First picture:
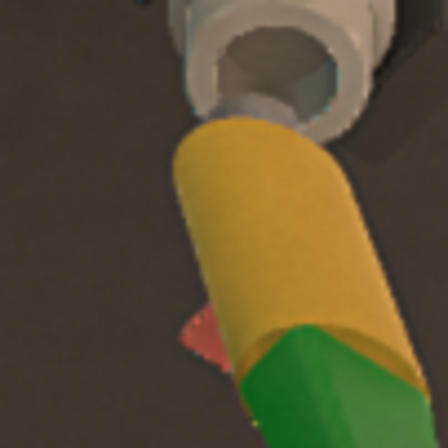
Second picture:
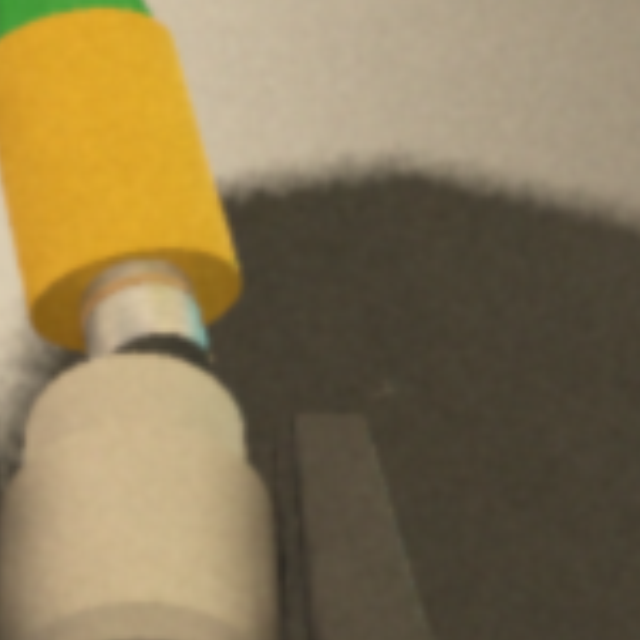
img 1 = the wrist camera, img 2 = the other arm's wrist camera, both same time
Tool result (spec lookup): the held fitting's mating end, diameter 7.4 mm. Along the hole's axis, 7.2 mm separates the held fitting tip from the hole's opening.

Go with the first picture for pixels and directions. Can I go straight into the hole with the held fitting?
No. Swing the held fitting's back end 13.3 degrees left and 2.2 degrees away from the camera, pivoting on its tip. Shift the held fitting 2 mm right. Then guide it straight in.
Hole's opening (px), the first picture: (276, 78)
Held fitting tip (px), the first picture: (246, 138)
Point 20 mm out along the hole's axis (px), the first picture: (262, 251)
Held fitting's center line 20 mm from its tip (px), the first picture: (306, 312)
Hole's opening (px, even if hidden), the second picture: (134, 434)
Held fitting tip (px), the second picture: (153, 371)
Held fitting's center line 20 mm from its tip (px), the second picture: (98, 147)
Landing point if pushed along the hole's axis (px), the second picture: (154, 449)
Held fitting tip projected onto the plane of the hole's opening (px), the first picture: (252, 79)
